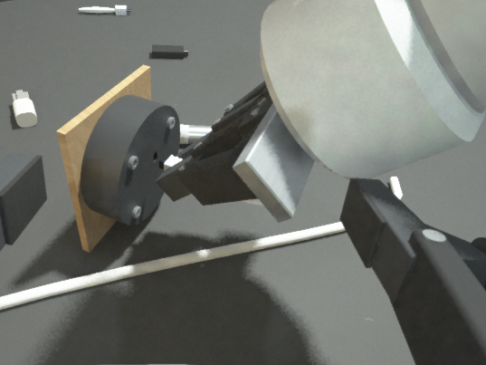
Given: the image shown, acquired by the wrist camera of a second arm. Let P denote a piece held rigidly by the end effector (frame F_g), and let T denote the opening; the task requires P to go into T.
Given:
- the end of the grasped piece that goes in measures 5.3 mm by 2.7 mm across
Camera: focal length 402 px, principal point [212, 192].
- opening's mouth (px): [155, 156]
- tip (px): [160, 163]
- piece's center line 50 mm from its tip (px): [248, 195]
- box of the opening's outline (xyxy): [153, 151, 157, 161]
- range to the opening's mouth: 21.8 cm
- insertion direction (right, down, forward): [-0.92, -0.32, 0.24]
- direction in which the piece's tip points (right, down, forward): [-0.90, -0.33, 0.27]
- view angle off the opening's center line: 67°
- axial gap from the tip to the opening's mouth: 5.1 mm
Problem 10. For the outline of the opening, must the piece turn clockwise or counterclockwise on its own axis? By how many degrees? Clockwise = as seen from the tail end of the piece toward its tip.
Unclear from this view: somewhere between 32° clockwise and 14° counterclockwise. I'd look again from closer, or from another side.
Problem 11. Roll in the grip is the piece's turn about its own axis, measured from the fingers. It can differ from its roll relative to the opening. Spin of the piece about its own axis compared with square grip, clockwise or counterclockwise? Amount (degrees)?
Can't tell exactly from this view: somewhere between 38° clockwise and 8° counterclockwise. I'd look again from closer, or from another side.
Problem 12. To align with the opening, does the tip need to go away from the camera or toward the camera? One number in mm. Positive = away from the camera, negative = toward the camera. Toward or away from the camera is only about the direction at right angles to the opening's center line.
3.3
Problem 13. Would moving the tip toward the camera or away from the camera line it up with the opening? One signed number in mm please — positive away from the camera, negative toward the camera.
3.3
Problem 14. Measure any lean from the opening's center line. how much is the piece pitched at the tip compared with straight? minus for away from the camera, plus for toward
-2°
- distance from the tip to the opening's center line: 4.2 mm
